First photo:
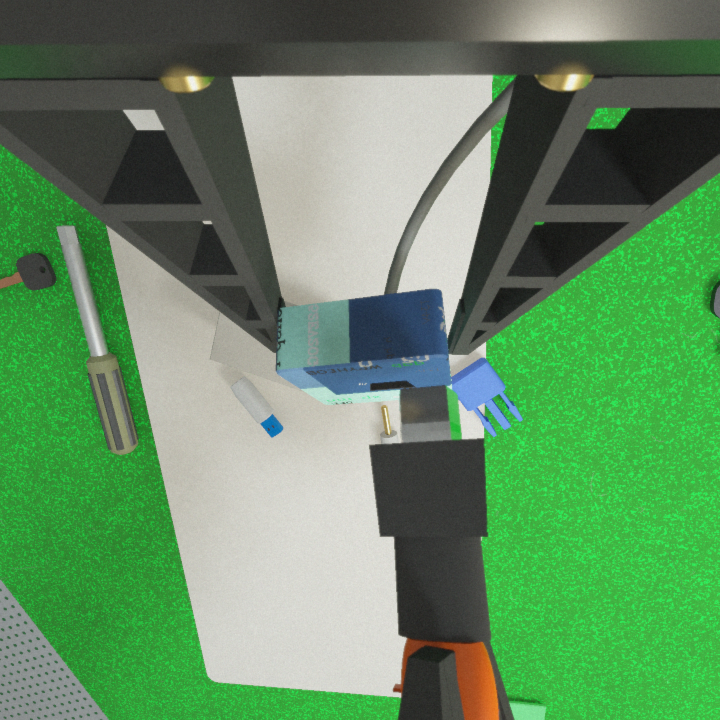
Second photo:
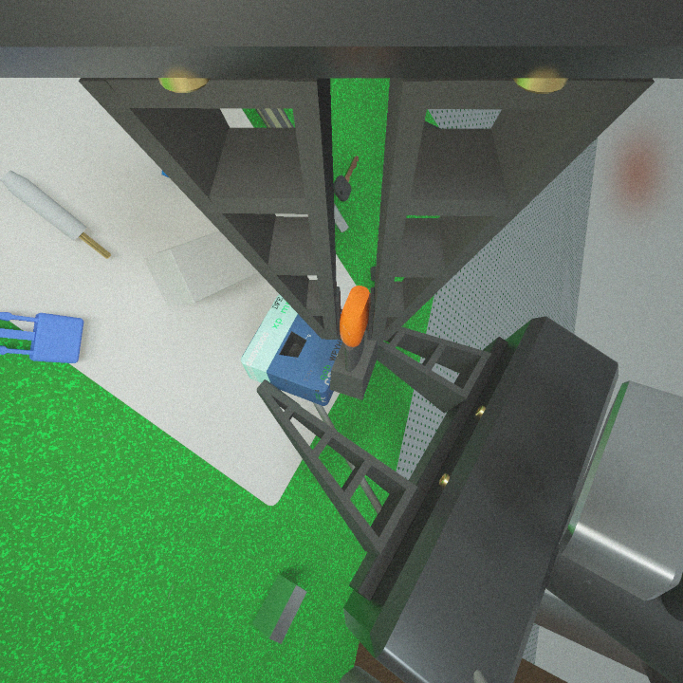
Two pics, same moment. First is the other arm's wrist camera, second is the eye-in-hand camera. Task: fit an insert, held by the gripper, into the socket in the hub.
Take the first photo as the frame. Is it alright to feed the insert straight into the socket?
Not yet. Roll the insert 3 deg clockwise, as seen from its tail end. Shift the insert 0.73 cm to the left and 3.33 cm further from the camera. Then push it straight in.
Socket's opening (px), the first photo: [390, 385]
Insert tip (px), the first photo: [425, 391]
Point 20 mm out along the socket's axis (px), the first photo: [394, 463]
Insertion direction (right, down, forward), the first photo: [-0.03, -0.95, 0.30]
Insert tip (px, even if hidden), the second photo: [354, 383]
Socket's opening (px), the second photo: [293, 345]
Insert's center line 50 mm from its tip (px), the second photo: [355, 309]
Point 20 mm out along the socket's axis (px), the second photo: [287, 320]
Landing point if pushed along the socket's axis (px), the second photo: [353, 393]
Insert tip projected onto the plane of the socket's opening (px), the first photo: [421, 340]

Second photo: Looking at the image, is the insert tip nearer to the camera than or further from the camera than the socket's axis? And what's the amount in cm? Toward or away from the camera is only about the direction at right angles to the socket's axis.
Nearer, 2.57 cm

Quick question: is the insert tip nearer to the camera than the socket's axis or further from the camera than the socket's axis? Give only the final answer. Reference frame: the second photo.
Nearer

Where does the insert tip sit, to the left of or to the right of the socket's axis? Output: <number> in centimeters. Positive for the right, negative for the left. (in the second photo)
+2.24

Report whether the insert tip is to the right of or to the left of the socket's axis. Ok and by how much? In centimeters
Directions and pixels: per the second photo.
Right, 2.24 cm
